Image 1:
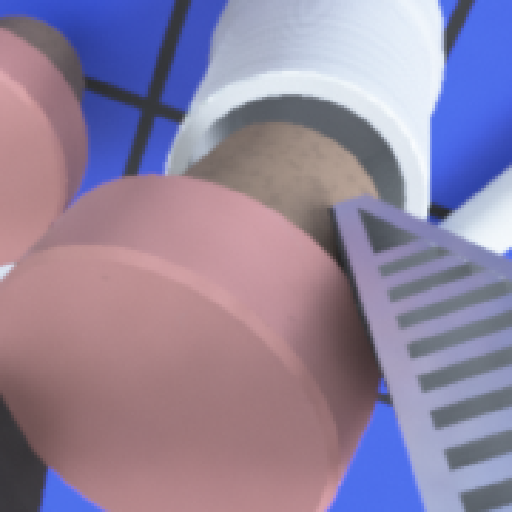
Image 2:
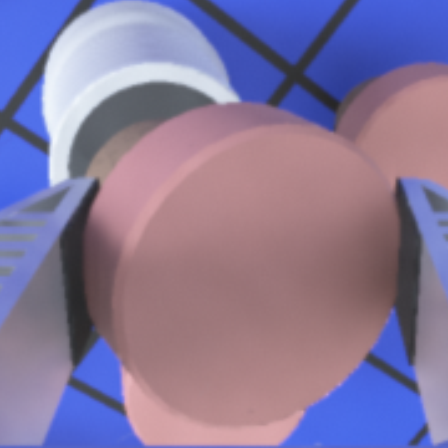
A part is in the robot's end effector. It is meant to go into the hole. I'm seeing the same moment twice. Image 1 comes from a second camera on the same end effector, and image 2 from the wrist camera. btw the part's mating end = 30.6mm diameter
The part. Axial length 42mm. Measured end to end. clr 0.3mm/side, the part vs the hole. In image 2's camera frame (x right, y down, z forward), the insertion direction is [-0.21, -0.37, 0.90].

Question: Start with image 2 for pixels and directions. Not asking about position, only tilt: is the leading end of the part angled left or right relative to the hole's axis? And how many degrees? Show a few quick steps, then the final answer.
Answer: Leading end at (157,194)
30 mm back along its center line: (232,254)
If it were straight, that would be at (176,263)
The difference has a component of 56.4 px right
At about 7.17 px/mm, that's 56.4 / 7.17 = 7.9 mm
Its back end leans asin(7.9 / 30) = 15° that way, so its leading end points left
Final answer: 15° left
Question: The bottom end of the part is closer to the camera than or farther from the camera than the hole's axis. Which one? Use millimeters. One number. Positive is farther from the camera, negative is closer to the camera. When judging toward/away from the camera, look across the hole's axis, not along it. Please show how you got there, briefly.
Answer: Image 2: leading end at (157,194), hole at (159,170)
Image 1: leading end at (290,208), hole at (292,198)
Let g be the gap along the axis, d the offset away from image 2's camera, and s the offset to the right in image 2
s ≈ -1.5 mm
In image 2 it looks 3.7 mm out along the axis: 0.31 g + 0.95 d + 0.01 s = 3.7
In image 1 it looks 1.4 mm out along the axis: 0.47 g - 0.64 d + 0.61 s = 1.4
Solving: g = 7.1 mm, d = 1.6 mm
Final answer: +1.6
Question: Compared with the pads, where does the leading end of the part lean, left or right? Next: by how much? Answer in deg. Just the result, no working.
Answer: 28° left
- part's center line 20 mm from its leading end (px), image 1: (231,294)
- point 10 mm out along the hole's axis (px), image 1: (284,233)
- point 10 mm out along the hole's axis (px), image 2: (165,188)
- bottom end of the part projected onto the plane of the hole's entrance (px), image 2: (153,181)
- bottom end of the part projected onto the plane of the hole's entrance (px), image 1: (296,184)
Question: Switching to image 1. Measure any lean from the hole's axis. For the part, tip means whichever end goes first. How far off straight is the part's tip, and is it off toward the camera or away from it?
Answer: 8°, toward the camera
